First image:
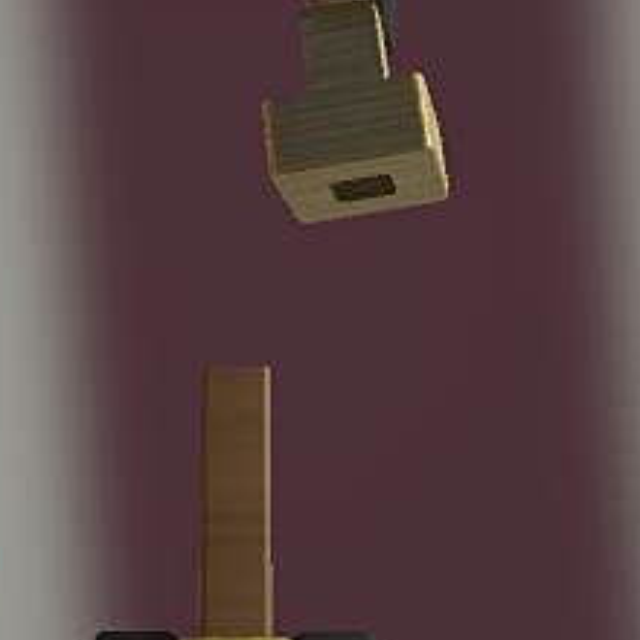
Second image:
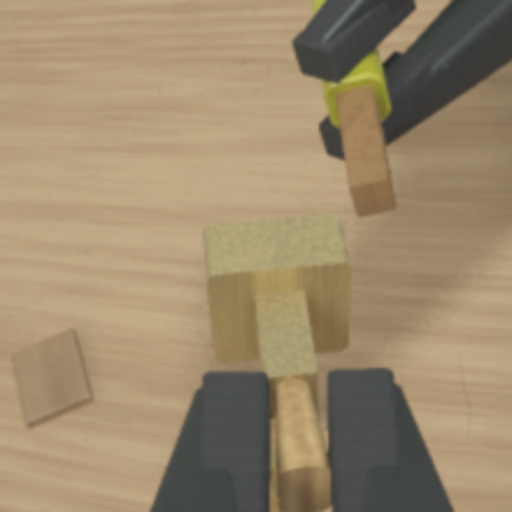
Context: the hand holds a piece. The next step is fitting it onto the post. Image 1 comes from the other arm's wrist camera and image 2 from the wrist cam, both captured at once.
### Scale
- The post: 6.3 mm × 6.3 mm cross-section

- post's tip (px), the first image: [235, 375]
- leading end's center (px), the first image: [363, 188]
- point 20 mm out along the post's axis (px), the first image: [235, 177]
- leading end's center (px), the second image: [273, 264]
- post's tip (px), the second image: [373, 198]
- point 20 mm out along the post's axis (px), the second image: [389, 291]
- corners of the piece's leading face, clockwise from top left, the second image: [201, 223], [341, 211], [339, 301], [210, 313]
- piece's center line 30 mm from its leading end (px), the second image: [301, 461]
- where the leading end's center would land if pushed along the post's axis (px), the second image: [266, 149]
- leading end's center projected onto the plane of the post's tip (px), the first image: [370, 408]

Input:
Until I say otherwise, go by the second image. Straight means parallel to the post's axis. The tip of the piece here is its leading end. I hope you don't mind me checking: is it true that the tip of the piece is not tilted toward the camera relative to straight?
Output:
No

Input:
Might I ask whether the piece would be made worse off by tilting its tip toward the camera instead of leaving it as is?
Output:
Yes

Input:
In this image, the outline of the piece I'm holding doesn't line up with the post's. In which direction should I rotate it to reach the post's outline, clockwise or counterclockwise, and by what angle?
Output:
Counterclockwise, 14°.

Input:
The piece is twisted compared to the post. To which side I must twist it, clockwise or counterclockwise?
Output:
Counterclockwise

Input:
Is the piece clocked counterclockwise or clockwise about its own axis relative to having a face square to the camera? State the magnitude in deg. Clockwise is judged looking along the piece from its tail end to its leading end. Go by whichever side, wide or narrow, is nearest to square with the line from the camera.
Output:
clockwise, 4°

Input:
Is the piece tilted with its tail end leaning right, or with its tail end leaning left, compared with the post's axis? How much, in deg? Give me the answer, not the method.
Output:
right, 3°

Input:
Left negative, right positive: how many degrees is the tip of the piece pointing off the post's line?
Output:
-3°

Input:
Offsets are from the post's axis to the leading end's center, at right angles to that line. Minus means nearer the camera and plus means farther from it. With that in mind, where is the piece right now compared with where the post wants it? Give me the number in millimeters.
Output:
-11.5 mm

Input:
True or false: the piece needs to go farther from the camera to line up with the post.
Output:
True

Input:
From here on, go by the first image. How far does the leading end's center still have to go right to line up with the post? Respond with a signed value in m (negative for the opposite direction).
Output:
-0.0130

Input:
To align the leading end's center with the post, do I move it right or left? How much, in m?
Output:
left, 0.0130 m

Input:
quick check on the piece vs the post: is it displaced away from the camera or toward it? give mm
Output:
away from the camera, 13.5 mm
